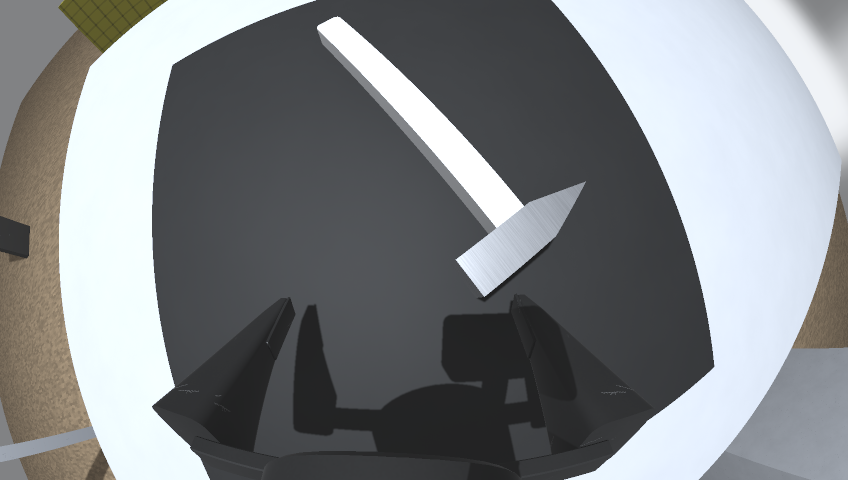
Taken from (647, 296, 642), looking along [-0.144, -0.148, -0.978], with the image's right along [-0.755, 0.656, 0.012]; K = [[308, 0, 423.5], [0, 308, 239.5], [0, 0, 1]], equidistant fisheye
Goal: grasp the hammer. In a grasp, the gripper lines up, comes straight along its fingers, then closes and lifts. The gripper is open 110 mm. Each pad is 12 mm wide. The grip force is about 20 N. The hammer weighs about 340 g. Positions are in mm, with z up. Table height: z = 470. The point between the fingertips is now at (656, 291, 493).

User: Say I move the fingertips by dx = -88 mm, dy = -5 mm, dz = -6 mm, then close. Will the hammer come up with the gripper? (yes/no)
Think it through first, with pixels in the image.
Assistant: Open fingertips: (417, 191) and (599, 193)
Their height above the table: 17 mm
Way in: clear.
The fingers overlap it by 13 mm from their tips.
They meet a corner or a slope.
That's too steep for friction to hold.
Answer: no
